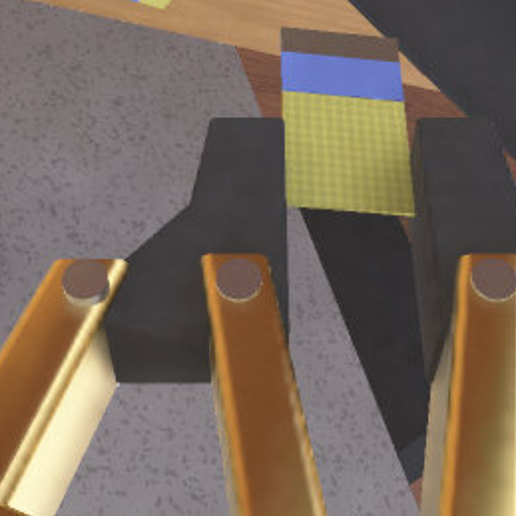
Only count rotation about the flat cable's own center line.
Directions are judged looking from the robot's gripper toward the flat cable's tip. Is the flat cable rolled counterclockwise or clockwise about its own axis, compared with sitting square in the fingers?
Clockwise
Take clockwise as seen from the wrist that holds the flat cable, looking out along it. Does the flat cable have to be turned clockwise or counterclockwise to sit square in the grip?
Counterclockwise
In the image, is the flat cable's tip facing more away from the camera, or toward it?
Away
